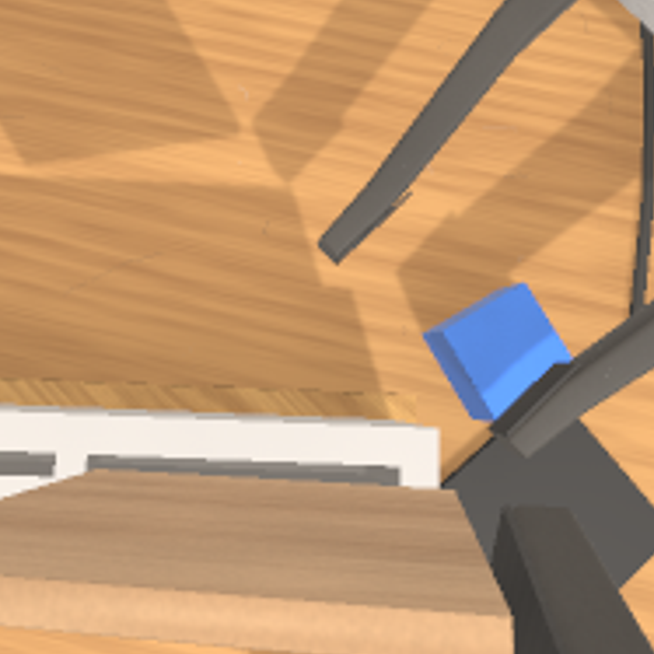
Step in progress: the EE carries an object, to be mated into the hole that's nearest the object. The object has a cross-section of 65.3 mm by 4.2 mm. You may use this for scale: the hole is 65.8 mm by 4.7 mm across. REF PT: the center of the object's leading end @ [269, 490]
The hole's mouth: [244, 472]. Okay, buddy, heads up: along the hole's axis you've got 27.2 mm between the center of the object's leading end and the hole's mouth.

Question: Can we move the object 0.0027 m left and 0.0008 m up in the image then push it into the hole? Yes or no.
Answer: No. Swing the object's back end 12.8 deg right, pivoting on its leading end. Then make that move, and slide it straight in.

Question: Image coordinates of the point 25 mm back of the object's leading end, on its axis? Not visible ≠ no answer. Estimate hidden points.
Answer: [248, 508]

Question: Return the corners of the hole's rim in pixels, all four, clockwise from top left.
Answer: [86, 454], [400, 466], [400, 490], [85, 478]

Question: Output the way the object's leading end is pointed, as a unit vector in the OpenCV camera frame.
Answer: [0.19, 0.24, 0.95]

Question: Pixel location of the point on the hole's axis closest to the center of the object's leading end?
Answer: [254, 486]

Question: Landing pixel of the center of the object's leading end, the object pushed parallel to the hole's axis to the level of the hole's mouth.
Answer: [257, 476]
